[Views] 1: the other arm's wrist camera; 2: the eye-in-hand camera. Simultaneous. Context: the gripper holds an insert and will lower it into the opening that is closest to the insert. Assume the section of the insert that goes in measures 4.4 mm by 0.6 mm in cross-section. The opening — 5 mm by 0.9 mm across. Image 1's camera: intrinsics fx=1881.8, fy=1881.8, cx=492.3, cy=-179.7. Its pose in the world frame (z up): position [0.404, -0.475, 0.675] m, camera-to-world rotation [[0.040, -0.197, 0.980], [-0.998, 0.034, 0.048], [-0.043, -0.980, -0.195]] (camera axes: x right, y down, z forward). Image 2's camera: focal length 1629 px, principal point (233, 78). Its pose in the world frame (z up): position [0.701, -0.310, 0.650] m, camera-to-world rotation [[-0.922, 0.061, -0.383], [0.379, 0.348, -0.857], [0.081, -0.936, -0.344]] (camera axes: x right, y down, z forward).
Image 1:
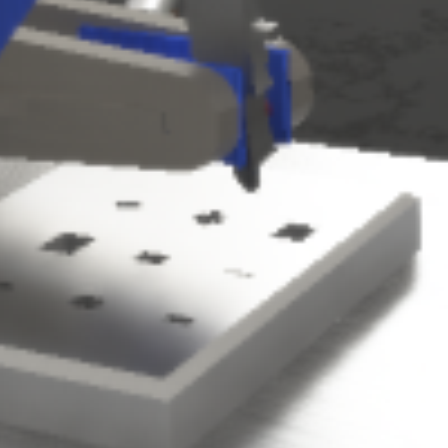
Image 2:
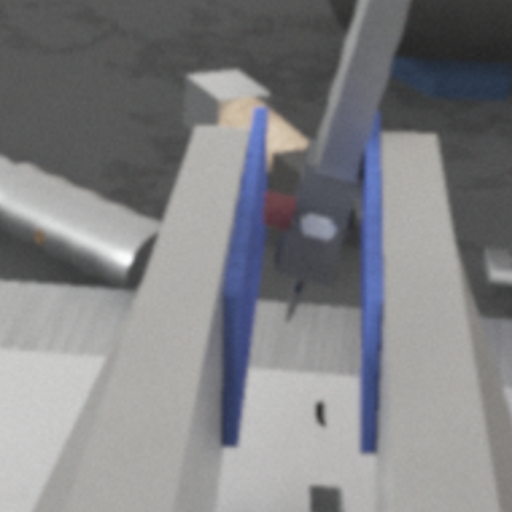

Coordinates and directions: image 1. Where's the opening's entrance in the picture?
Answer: (240, 273)
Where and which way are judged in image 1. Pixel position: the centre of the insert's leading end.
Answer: (250, 191)
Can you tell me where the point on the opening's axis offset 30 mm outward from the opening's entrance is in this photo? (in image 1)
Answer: (224, 58)
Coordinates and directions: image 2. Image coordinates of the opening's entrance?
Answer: (320, 413)
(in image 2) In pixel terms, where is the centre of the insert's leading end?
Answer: (287, 317)
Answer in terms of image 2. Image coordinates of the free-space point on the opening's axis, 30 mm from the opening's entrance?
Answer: (353, 121)
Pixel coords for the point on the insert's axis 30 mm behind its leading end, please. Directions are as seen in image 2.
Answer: (378, 18)
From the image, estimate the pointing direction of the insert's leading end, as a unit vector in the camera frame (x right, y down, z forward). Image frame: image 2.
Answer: [-0.25, 0.92, 0.31]
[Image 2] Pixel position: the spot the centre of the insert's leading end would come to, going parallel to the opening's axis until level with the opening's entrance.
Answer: (277, 410)
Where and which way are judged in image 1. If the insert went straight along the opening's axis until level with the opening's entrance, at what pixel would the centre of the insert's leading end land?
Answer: (256, 261)
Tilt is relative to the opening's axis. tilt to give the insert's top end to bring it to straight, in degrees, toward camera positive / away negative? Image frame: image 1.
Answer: -9°
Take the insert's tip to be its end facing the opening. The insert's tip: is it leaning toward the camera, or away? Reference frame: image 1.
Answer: away
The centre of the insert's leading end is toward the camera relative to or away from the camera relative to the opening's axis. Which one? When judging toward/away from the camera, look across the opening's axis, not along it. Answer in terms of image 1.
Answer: away
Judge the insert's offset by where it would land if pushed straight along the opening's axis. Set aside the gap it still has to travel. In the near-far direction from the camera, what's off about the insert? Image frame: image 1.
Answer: It's too far from the camera.
